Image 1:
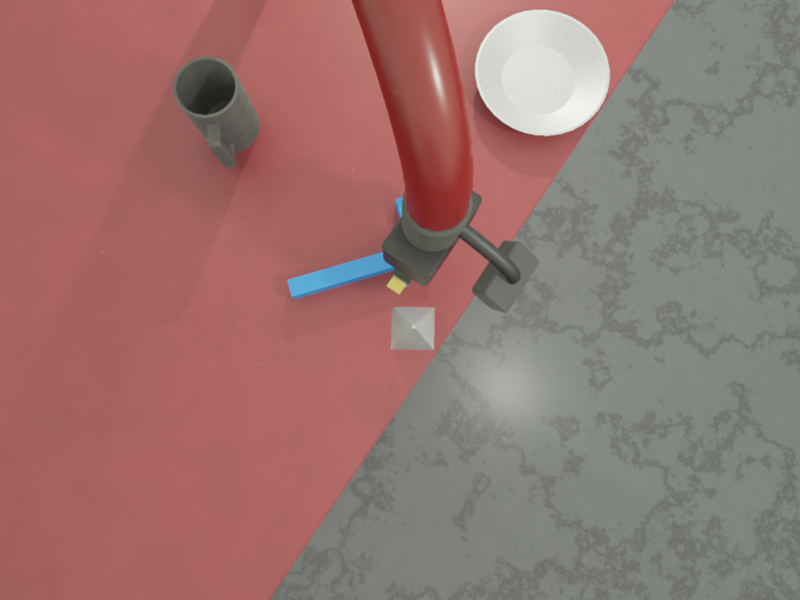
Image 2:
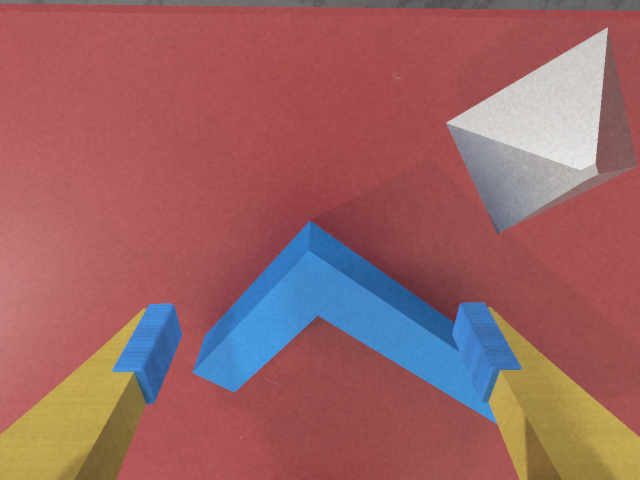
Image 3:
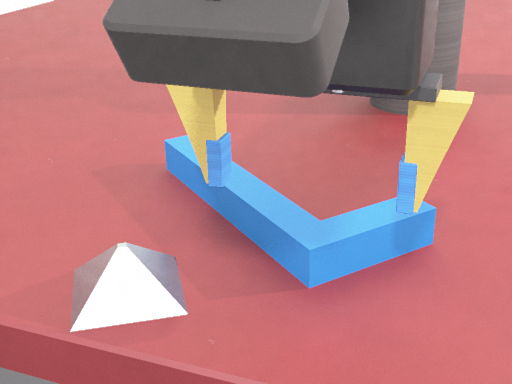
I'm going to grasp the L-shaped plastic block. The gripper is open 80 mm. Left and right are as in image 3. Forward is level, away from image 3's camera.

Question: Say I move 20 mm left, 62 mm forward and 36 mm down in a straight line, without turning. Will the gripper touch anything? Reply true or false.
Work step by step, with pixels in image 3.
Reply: Path of the gripper's tip: (309, 193) to (264, 204)
Height above the table: 46 mm to 10 mm
After 52 mm, a finger hits the L-shaped plastic block at (349, 217).
Answer: true
